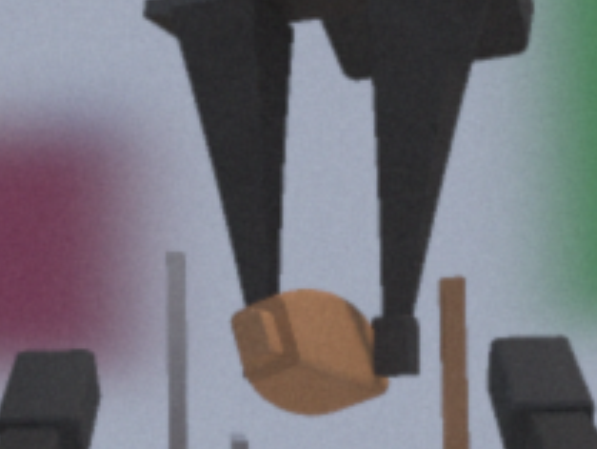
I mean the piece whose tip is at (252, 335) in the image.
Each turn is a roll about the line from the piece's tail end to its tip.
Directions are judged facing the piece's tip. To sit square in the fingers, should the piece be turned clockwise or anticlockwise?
Clockwise

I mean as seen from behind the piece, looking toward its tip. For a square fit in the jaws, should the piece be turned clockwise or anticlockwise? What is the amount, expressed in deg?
Anticlockwise, 18°
